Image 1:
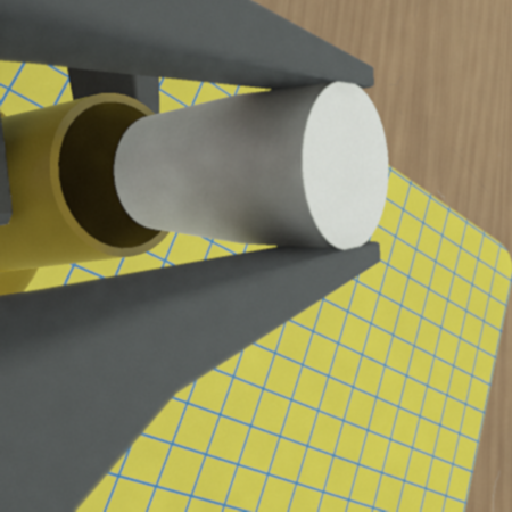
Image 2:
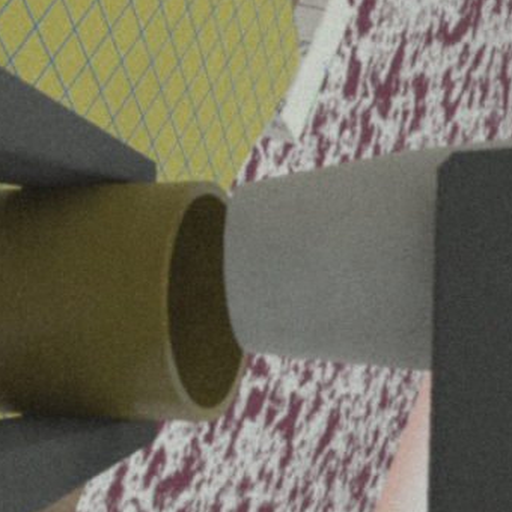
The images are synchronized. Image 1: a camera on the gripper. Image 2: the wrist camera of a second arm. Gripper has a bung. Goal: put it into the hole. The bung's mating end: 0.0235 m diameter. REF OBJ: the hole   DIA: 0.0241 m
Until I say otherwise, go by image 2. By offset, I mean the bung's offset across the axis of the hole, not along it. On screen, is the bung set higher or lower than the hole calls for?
higher

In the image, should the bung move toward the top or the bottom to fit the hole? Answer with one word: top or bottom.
bottom

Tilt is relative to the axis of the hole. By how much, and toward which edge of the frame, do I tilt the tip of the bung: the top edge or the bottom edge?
2.0° toward the top edge

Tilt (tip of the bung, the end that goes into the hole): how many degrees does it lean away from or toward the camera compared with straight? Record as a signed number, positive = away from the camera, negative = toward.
-6.0°

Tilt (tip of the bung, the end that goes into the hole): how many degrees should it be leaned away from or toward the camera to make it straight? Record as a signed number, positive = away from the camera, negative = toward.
6.0°
